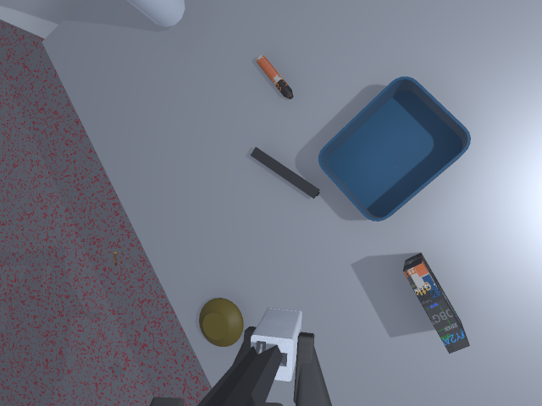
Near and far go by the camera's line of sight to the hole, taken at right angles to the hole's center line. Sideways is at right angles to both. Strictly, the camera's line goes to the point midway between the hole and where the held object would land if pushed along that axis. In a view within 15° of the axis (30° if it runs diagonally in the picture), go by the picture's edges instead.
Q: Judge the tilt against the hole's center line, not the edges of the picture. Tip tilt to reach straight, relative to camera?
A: 12° toward the camera.
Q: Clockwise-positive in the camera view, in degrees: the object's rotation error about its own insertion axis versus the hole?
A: -31°
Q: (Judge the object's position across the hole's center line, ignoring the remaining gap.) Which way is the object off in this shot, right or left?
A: It's off to the left.
